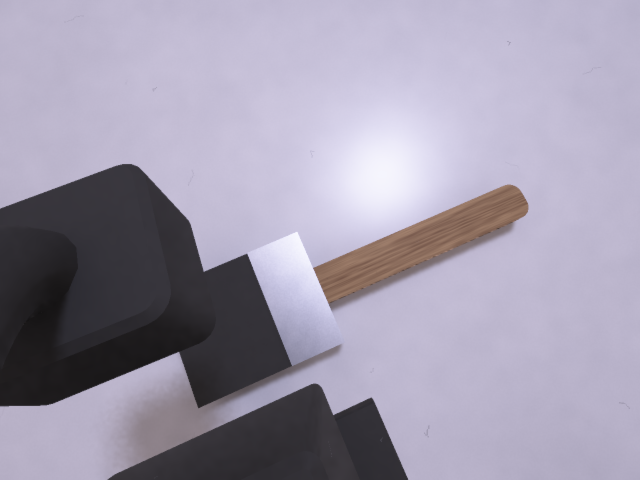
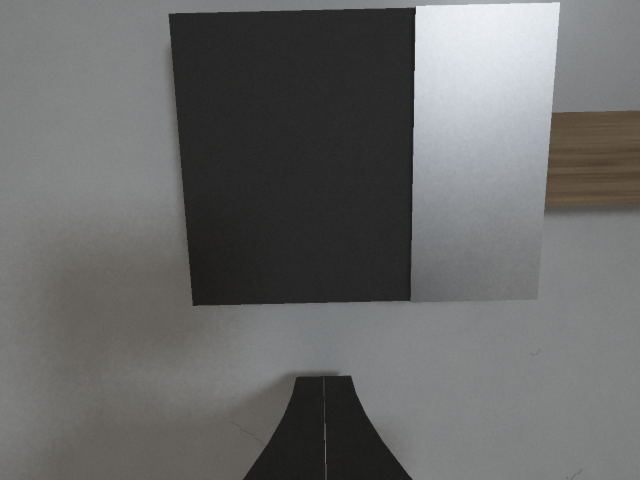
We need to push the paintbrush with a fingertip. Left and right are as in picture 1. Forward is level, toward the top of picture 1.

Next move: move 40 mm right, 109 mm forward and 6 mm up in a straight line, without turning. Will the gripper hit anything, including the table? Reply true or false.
true
